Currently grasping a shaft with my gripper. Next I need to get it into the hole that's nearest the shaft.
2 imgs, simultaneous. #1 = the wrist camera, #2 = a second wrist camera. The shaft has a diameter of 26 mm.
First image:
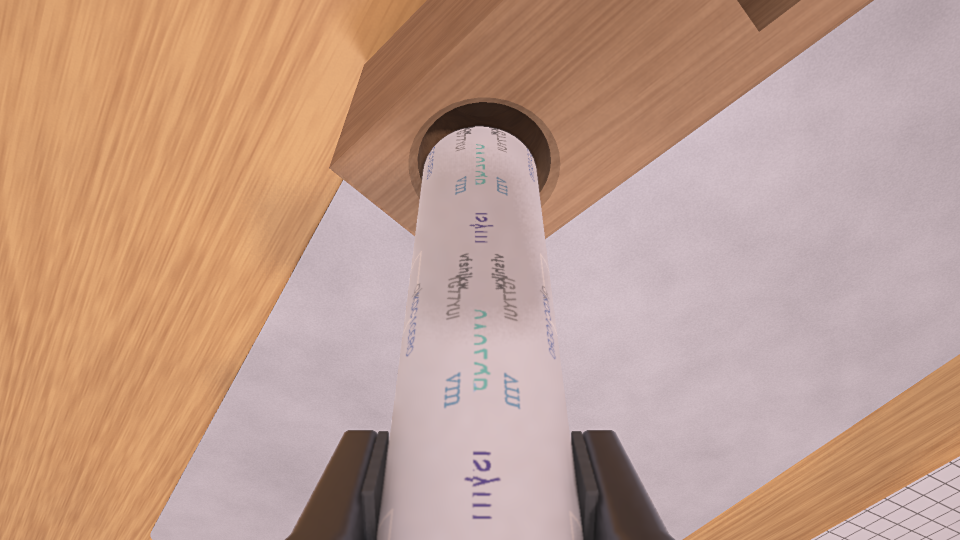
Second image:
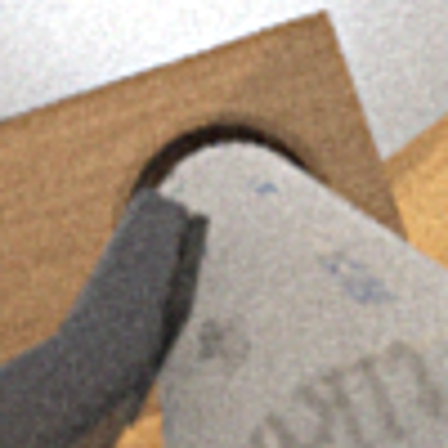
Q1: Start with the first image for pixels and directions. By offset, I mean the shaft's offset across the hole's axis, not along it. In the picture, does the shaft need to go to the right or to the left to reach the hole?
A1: It needs to go to the right.
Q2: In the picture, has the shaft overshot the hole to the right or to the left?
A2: It has overshot to the left.
